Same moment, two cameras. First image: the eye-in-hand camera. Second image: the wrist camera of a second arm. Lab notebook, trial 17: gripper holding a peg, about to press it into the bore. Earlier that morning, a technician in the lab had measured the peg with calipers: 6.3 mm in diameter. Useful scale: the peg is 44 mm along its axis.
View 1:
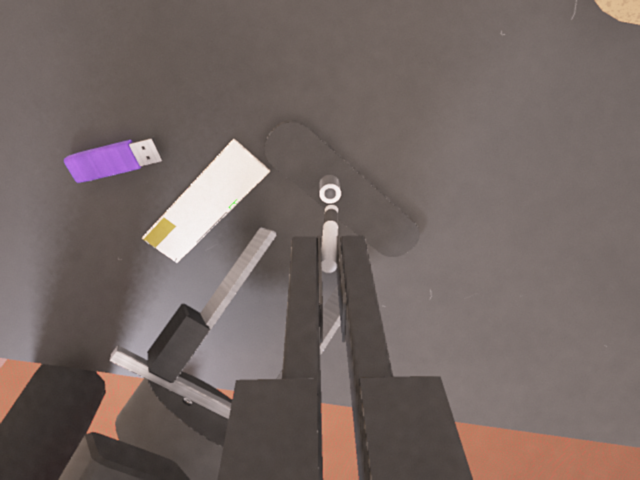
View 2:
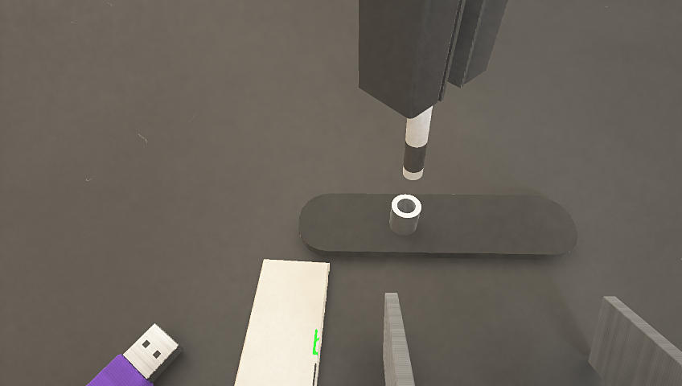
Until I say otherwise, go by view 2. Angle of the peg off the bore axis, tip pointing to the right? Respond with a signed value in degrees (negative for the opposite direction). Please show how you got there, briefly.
Tip at [412, 172]
20 mm back along its center line: [417, 126]
If it were straight, that would be at [421, 124]
The difference has a component of 3.4 px to the left
At about 3.63 px/mm, that's 3.4 / 3.63 = 0.9 mm
Its rear end leans asin(0.9 / 20) = 3° that way, so its tip points to the right
So: 3
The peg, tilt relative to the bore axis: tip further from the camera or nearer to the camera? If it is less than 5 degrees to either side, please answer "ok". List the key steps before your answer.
If it were straight, the peg would be seen about 43° from end-on
It's seen about 40° from end-on
Its rear end leans 43 - 40 = 3° nearer to the camera, so its tip points further from the camera
So: ok
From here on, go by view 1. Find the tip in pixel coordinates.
[331, 210]
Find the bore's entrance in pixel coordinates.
[330, 193]
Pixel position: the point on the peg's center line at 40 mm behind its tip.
[328, 259]
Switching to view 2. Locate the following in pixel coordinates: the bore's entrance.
[406, 205]
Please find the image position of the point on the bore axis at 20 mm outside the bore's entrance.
[413, 168]
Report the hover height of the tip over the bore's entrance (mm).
17.9 mm
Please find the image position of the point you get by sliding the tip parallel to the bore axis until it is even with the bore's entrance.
[406, 205]
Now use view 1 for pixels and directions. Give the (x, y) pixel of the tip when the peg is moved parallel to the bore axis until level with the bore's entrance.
[330, 193]
